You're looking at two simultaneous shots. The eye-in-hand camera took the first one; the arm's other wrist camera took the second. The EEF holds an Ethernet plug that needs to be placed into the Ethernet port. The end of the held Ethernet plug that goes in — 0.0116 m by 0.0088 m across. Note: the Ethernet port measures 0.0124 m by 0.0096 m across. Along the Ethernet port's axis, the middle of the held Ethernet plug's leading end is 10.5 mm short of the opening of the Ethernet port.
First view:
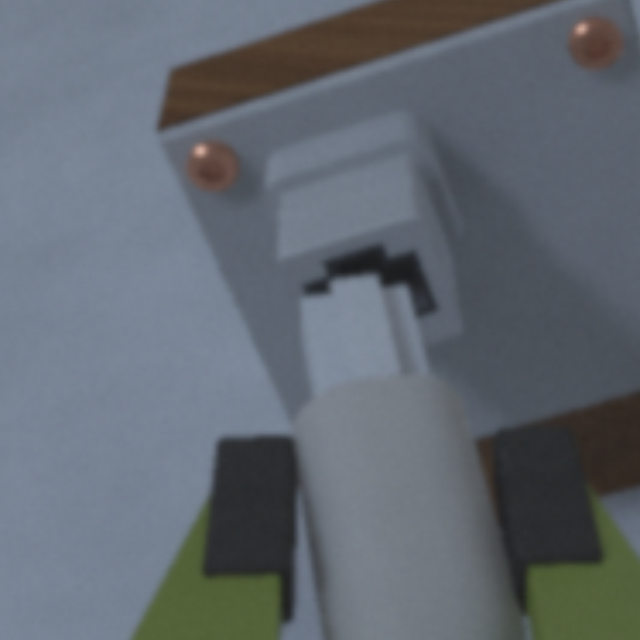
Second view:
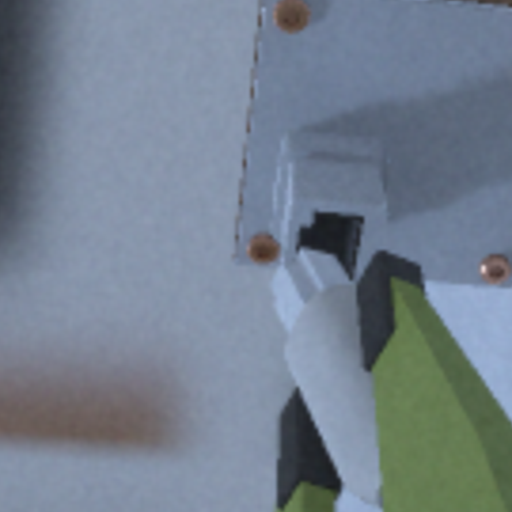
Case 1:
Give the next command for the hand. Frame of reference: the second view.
Tilt the Ethernet plug's rear end 16 deg to the left, pivoting on its leading end. Roll it 18 deg anticlockwise, as seen from its rear end. Move the Ethernet plug 5.6 mm to the right and 0.5 mm away from the viewer. Then guide it straight in.
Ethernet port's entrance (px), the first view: (370, 297)
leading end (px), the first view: (353, 310)
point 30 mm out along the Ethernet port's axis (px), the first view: (380, 463)
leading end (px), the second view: (303, 279)
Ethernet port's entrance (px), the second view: (333, 246)
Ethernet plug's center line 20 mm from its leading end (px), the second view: (342, 349)
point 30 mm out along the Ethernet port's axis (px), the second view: (342, 354)
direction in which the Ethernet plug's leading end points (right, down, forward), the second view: [-0.33, -0.41, 0.85]
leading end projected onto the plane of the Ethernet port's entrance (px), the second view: (302, 246)
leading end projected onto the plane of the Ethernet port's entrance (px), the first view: (351, 260)
